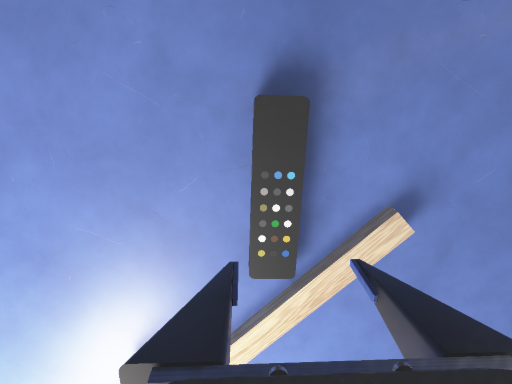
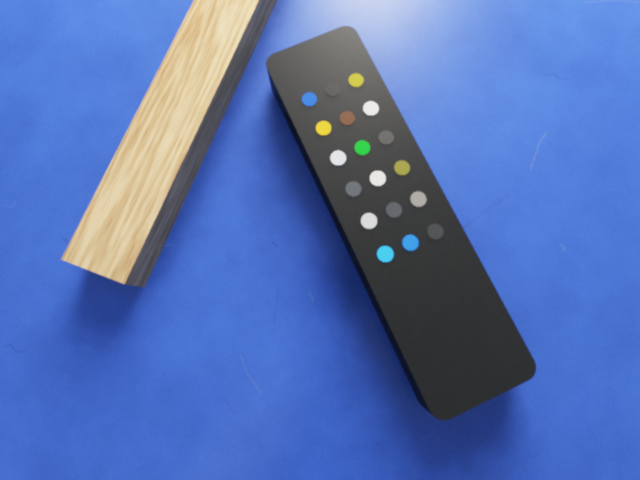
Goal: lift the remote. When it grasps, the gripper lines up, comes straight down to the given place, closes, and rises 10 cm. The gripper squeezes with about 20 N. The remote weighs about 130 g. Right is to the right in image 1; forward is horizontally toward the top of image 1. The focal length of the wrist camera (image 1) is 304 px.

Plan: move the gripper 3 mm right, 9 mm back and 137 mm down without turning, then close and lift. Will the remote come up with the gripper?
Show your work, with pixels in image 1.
Open fingertips: [244, 196] and [304, 195]
Their height above the table: 12 mm
Way in: clear.
The fingers overlap it by 7 mm from their tips.
Width at the pads: 46 mm
Once gripped, the pads press on it head-on.
Weight: about 130 g
Center of mass: [275, 192], 3 mm horizontally from the middle of where it's gripped
The pads can hold that.
Answer: Yes
